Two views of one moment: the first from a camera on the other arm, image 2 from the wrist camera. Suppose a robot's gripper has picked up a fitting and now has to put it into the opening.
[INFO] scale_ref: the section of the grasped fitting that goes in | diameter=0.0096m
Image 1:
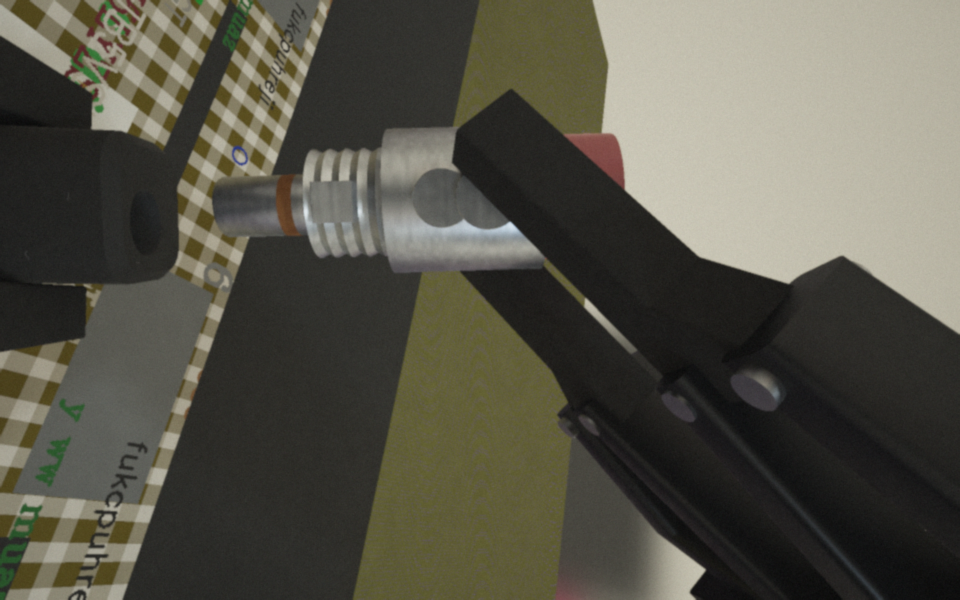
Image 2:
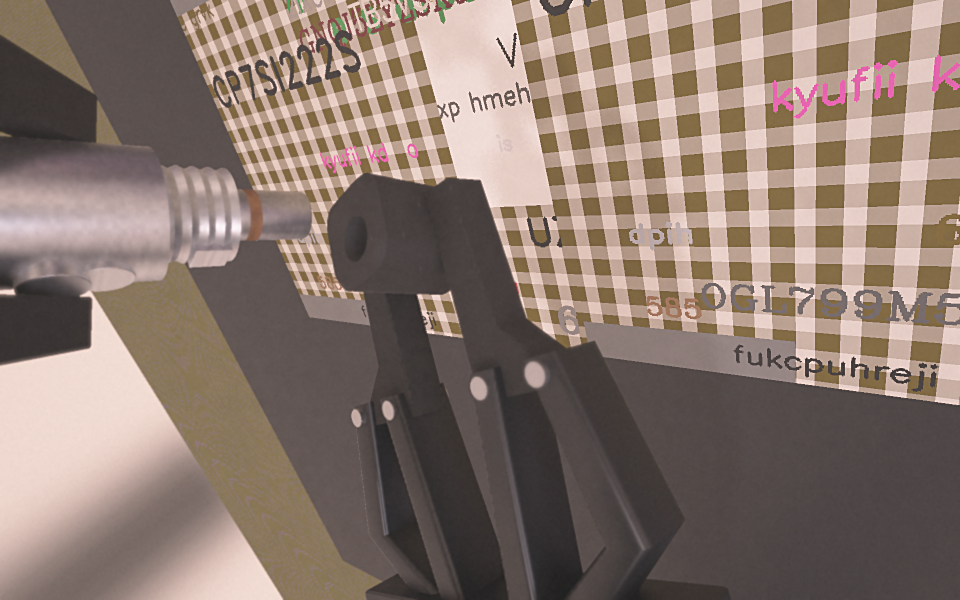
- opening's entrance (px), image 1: (146, 223)
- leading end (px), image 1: (225, 207)
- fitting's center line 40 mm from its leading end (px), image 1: (475, 200)
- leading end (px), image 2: (302, 215)
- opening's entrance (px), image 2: (355, 238)
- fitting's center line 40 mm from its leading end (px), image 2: (56, 214)
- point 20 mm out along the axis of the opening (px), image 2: (257, 227)
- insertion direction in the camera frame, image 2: [0.75, 0.03, 0.66]
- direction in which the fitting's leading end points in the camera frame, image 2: [0.75, -0.10, 0.65]
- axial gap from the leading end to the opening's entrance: 9 mm
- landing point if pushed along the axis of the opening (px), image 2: (344, 221)
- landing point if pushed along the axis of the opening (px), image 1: (162, 205)

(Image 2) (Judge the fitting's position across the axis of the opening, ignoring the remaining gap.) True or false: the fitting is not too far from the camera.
False

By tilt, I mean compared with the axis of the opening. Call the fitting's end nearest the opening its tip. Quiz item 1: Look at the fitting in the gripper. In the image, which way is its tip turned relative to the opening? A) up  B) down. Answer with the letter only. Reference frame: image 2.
A

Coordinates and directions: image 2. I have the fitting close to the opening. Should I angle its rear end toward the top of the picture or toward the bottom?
Top
